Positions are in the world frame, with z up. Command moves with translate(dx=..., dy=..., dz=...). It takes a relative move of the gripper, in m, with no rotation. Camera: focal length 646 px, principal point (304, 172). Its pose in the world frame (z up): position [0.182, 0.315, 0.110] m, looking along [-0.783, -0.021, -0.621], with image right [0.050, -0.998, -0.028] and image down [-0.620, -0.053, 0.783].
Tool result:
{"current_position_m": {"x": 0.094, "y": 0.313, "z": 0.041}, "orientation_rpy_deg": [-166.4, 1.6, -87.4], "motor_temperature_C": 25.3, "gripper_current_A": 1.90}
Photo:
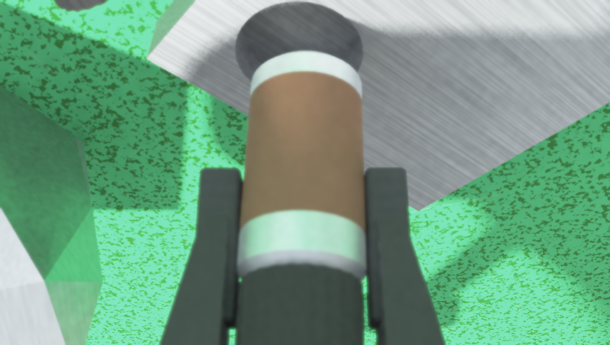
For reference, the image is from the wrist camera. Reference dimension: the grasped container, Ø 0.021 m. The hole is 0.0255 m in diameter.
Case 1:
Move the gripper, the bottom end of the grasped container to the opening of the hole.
translate(dx=0.000, dy=0.002, dz=-0.007)
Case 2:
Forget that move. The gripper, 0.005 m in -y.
translate(dx=0.000, dy=-0.005, dz=0.000)
